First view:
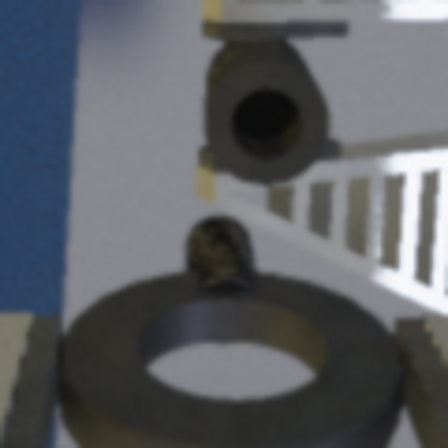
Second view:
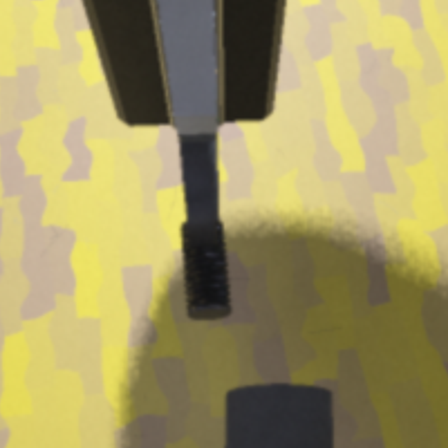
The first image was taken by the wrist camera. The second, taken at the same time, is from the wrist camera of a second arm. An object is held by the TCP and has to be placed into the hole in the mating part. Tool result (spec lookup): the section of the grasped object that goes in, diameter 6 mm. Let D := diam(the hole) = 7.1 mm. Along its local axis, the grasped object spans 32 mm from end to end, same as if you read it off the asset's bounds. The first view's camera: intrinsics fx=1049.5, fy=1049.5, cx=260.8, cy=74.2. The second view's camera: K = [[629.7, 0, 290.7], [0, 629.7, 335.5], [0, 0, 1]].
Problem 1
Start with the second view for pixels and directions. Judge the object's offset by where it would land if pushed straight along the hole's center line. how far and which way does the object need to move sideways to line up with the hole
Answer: 8.6 mm right

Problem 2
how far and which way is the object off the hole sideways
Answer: 8.6 mm left

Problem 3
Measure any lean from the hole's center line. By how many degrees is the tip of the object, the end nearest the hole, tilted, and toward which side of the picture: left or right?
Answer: 6° to the right

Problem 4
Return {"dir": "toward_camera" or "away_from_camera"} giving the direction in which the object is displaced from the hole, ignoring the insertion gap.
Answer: {"dir": "away_from_camera"}

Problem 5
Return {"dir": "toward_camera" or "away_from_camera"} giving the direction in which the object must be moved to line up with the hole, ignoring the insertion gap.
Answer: {"dir": "toward_camera"}

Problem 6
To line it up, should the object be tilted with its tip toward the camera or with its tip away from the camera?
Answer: Tilt it 3° with its tip toward the camera.
